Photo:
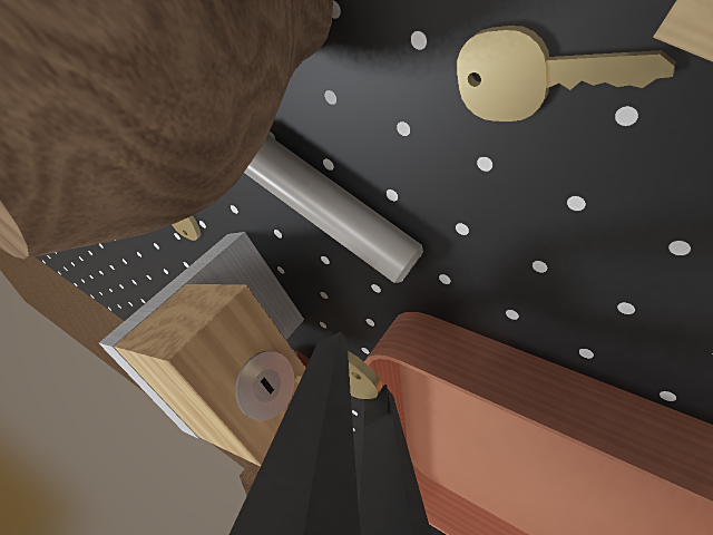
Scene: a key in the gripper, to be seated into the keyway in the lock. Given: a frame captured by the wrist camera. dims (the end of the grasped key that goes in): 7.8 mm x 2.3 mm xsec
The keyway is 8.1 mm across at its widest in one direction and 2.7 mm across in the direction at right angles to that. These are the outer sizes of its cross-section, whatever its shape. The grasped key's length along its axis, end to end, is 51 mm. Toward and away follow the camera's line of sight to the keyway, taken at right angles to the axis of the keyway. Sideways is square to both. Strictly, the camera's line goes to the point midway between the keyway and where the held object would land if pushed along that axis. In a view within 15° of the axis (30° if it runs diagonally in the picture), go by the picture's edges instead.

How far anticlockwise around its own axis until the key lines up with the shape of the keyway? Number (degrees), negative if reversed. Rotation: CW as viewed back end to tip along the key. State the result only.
-4

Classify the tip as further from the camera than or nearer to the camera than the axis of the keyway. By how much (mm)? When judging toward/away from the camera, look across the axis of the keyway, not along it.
5 mm further

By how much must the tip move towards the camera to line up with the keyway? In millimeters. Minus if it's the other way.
+5

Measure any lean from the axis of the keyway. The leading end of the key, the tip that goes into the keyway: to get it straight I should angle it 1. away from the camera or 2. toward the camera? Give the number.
2

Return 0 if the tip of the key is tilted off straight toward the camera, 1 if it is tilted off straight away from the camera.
1

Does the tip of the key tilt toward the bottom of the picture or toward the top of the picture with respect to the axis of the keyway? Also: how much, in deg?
9 deg down

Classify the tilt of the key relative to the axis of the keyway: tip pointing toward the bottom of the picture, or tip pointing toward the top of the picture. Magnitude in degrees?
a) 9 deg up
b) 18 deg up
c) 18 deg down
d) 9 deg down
d

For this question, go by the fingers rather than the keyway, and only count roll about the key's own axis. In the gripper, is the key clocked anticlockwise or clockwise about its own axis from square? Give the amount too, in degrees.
0 deg

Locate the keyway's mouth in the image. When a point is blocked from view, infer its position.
(267, 385)

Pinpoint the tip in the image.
(298, 380)

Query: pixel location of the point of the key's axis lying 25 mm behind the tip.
(327, 376)

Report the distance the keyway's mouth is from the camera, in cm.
21.4 cm

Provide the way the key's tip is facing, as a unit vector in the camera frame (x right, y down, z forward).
[-0.54, 0.25, 0.80]

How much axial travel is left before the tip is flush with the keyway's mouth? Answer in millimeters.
12 mm

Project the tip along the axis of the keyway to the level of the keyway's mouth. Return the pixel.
(280, 375)

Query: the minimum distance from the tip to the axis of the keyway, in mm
8
